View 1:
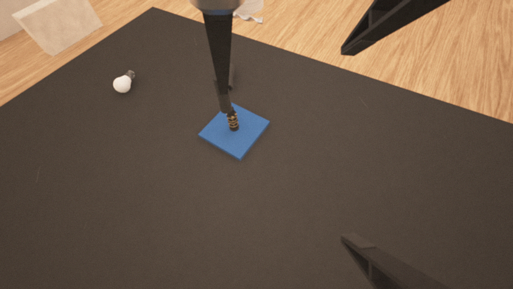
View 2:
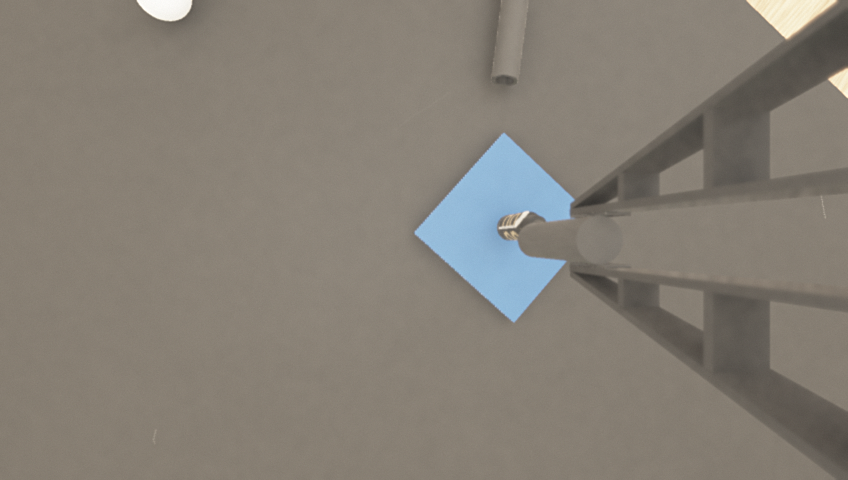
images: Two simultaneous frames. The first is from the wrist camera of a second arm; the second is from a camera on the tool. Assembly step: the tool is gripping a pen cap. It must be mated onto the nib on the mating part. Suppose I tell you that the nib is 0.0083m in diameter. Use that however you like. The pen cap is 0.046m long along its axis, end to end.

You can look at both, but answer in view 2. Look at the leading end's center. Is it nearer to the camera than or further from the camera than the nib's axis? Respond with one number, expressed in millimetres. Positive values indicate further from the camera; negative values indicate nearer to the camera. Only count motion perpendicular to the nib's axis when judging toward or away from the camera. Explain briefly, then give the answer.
View 2: leading end at (534, 240), nib at (543, 224)
View 1: leading end at (226, 109), nib at (229, 104)
Let g be the gap along the axis, d the offset away from view 2's camera, and s the offset downward in view 2
s ≈ 5.8 mm
In view 2 it looks -4.1 mm out along the axis: 0.38 g + 0.92 d - 0.04 s = -4.1
In view 1 it looks -4.0 mm out along the axis: 0.69 g - 0.02 d - 0.73 s = -4.0
Solving: g = 0.2 mm, d = -4.3 mm
Answer: -4.3
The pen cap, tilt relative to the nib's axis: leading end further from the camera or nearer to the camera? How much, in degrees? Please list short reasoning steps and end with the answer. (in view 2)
If it were straight, the pen cap would be seen about 21° from end-on
It's seen about 21° from end-on
Its back end leans 21 - 21 = 0°
Answer: 0°
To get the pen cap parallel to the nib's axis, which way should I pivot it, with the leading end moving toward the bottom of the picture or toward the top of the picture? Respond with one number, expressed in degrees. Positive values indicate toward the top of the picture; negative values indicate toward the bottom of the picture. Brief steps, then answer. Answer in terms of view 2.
Leading end at (534, 240)
30 mm back along its center line: (571, 240)
If it were straight, that would be at (571, 240)
The difference has a component of 0.3 px toward the top of the picture
At about 3.32 px/mm, that's 0.3 / 3.32 = 0.1 mm
Its back end leans asin(0.1 / 30) = 0° that way
Answer: 0
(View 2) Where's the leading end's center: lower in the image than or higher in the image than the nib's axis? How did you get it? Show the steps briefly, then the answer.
Leading end at (534, 240), nib at (543, 224)
Gap along the axis ≈ 0.2 mm
Pushed straight on, it lands at (533, 240)
Its miss has a component of 15.5 px toward the bottom of the picture
Scale that way ≈ 2.66 px/mm
Offset = 15.5 / 2.66 = 5.8 mm
Answer: lower
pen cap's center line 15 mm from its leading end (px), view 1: (224, 99)
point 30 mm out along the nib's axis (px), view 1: (225, 84)
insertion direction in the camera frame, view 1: [0.04, 0.54, 0.84]
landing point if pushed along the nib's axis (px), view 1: (226, 109)
